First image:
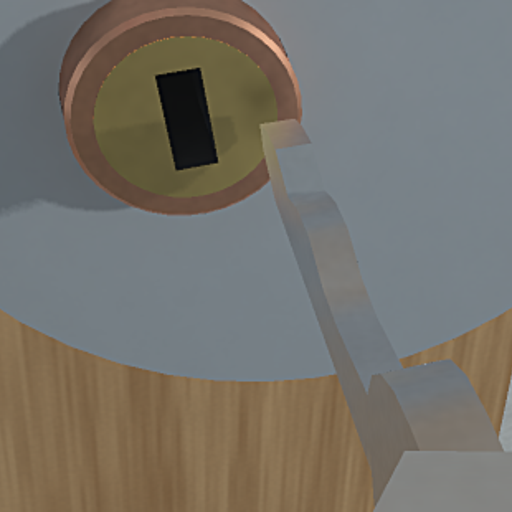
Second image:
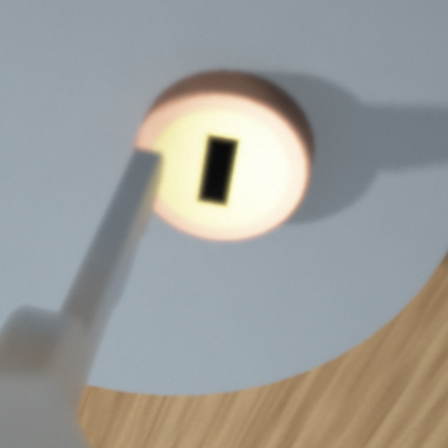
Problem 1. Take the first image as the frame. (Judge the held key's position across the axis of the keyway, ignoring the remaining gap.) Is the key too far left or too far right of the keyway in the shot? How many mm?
Right, 6.0 mm

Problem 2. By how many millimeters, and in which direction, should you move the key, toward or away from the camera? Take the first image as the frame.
1.7 mm toward the camera

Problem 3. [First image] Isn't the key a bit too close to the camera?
No

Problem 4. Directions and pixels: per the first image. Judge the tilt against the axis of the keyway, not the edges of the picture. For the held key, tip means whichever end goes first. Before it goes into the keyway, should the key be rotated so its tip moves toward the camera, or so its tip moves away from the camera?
It should be rotated so its tip moves away from the camera.
